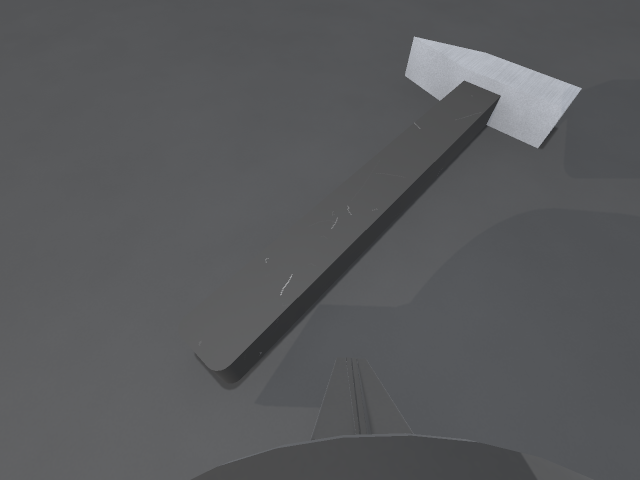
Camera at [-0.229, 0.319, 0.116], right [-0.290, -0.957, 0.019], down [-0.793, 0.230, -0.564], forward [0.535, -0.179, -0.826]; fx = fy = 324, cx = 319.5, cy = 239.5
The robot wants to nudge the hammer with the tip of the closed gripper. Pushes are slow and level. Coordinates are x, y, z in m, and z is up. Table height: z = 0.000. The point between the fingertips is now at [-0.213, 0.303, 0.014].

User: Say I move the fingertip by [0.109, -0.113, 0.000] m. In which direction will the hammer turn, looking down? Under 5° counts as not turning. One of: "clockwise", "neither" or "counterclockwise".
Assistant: clockwise

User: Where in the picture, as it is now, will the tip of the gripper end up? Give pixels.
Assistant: [478, 107]
